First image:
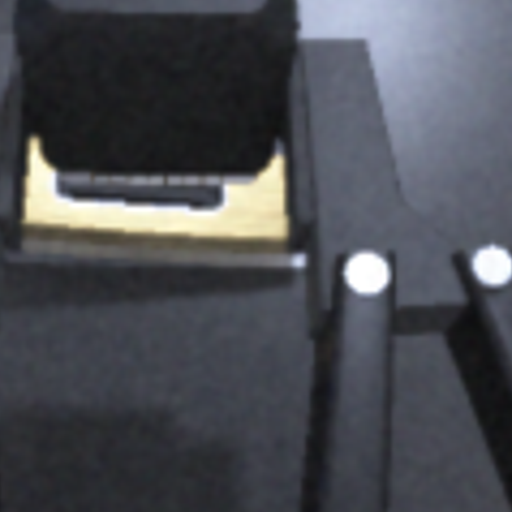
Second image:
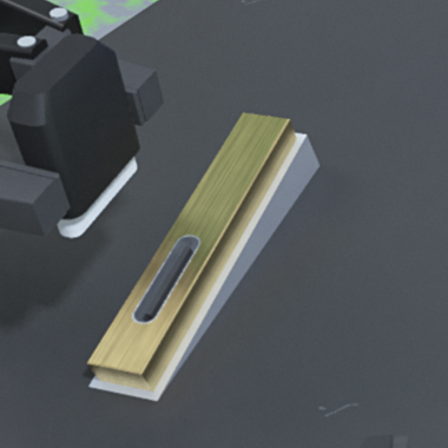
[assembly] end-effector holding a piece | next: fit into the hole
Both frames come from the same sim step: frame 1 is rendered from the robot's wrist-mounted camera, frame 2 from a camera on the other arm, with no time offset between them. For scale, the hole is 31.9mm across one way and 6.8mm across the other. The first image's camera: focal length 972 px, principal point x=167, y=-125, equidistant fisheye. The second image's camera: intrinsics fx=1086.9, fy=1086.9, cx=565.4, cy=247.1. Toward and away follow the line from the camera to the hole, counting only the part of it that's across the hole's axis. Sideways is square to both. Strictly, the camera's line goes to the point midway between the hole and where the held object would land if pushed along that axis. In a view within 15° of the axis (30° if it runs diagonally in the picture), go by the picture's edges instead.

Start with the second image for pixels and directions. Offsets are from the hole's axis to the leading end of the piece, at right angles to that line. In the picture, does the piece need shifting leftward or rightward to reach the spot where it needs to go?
It needs shifting rightward.

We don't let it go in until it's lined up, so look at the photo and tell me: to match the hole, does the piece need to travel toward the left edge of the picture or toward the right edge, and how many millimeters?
Toward the right edge, 4.5 mm

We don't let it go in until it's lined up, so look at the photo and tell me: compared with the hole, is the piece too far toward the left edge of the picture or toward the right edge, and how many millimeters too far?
Toward the left edge, 4.5 mm

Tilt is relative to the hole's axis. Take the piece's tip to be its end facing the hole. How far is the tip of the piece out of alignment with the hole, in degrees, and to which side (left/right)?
10 degrees, left

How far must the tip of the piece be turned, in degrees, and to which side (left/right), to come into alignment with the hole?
10 degrees, right

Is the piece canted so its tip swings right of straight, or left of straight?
Left

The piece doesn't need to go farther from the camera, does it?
No, it doesn't.

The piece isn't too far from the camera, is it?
Yes, it is.
